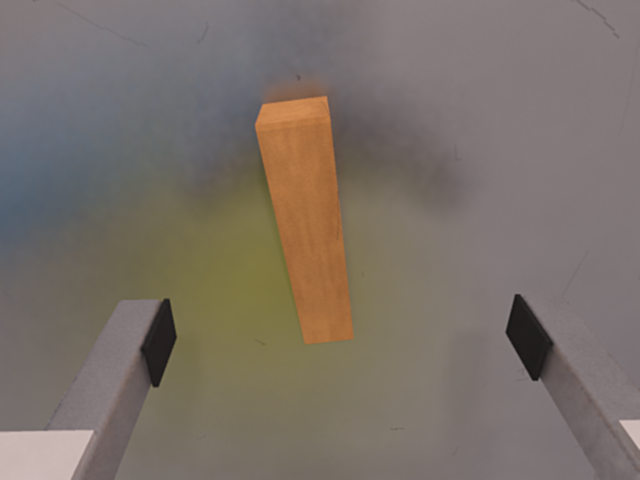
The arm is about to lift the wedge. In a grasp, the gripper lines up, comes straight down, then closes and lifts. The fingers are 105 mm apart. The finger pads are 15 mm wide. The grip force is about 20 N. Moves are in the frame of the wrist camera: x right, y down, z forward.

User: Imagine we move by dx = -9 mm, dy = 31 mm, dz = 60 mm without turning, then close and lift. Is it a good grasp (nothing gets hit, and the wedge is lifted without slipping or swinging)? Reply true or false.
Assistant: false

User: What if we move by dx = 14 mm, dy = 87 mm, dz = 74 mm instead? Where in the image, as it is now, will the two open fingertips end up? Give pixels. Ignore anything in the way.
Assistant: (252, 476) and (474, 472)

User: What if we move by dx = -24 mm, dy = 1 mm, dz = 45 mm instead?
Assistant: (150, 301) and (407, 298)
